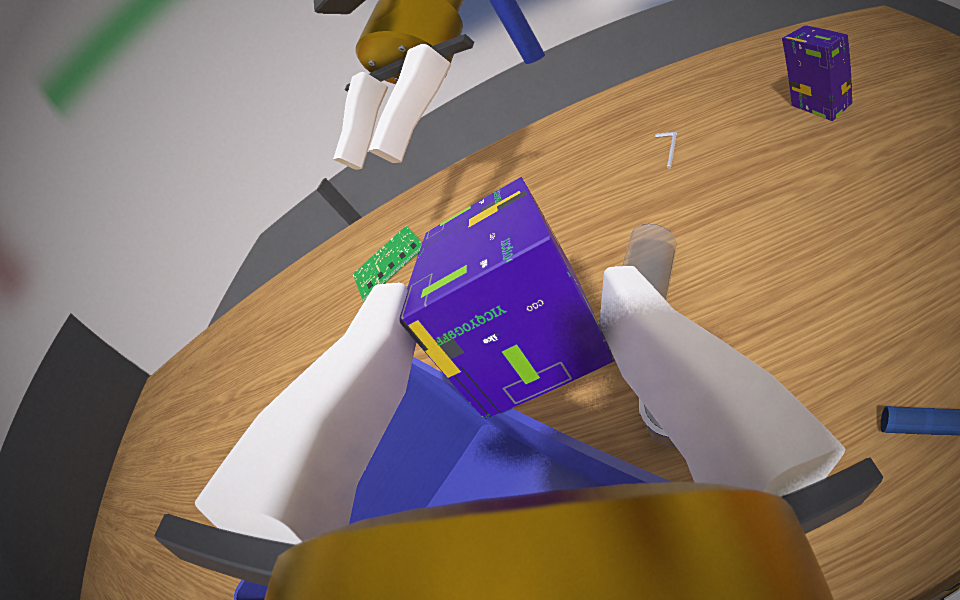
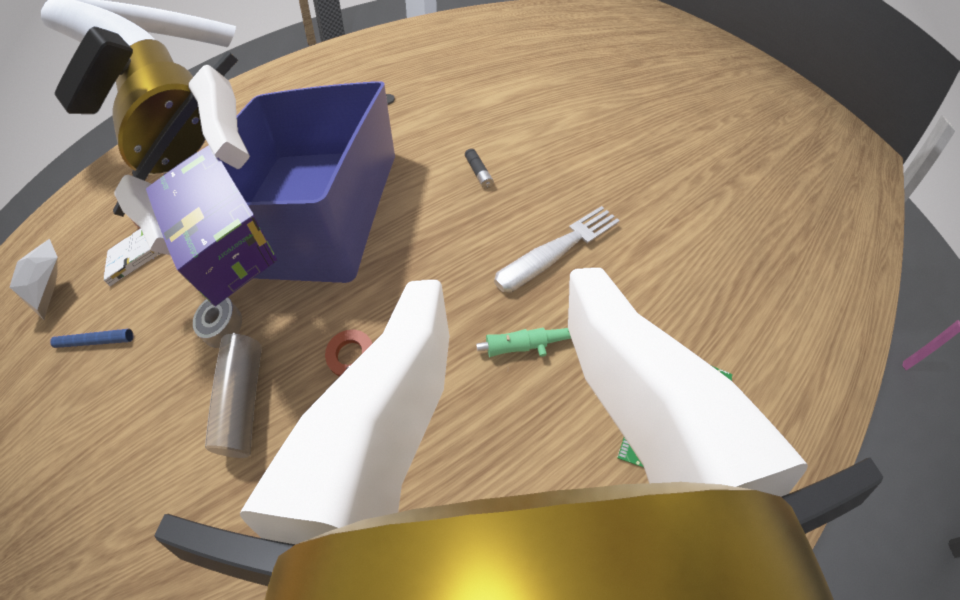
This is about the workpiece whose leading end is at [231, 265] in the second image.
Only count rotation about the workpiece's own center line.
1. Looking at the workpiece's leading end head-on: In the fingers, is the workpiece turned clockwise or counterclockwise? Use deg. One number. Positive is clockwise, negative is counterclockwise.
26.6
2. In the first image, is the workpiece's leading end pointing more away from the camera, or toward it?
Away
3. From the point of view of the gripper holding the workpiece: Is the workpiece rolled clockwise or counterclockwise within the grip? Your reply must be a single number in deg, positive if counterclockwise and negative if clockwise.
26.6
